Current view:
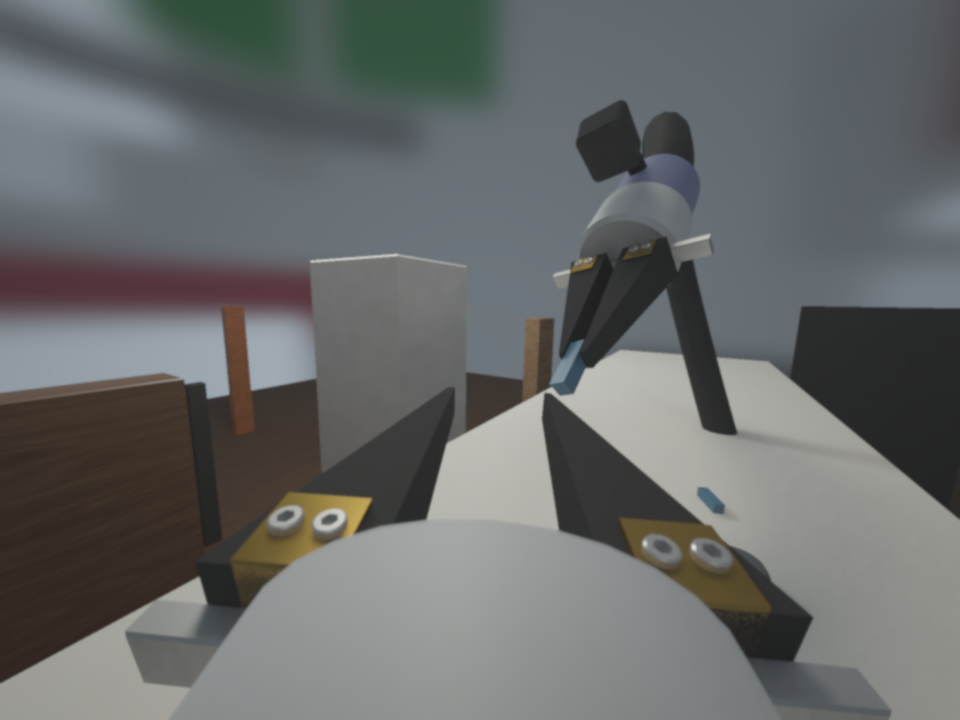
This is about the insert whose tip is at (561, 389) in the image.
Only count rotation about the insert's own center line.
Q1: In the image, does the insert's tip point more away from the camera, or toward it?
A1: Toward
